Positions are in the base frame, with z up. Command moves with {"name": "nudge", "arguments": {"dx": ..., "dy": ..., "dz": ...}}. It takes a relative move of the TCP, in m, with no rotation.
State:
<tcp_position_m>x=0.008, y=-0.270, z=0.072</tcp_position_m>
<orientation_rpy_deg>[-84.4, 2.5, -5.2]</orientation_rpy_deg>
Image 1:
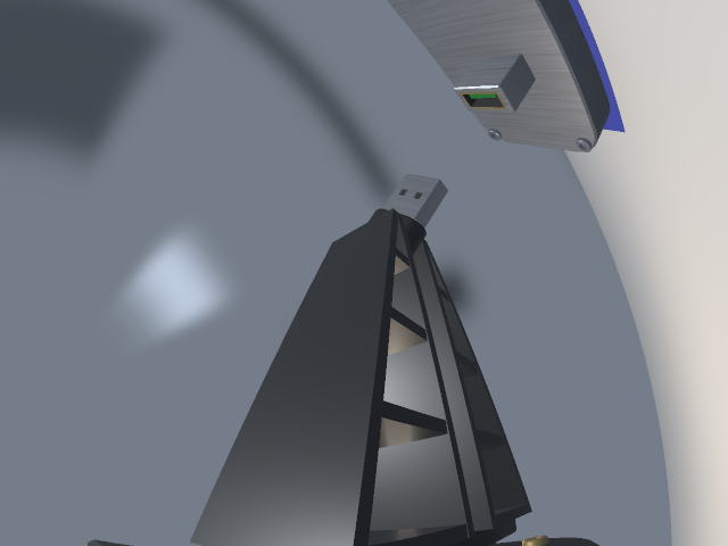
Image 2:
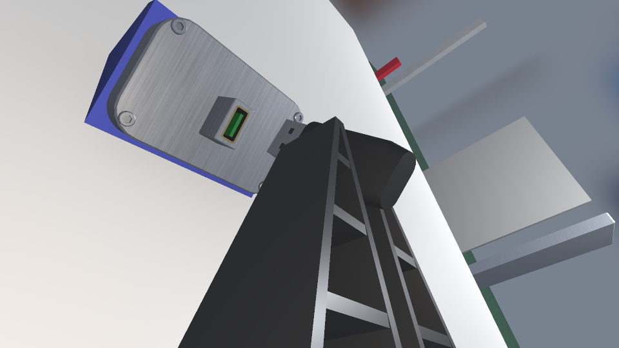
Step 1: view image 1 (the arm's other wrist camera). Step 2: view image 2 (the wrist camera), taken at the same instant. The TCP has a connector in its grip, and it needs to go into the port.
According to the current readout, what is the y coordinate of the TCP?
-0.270
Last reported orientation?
[-84.4, 2.5, -5.2]
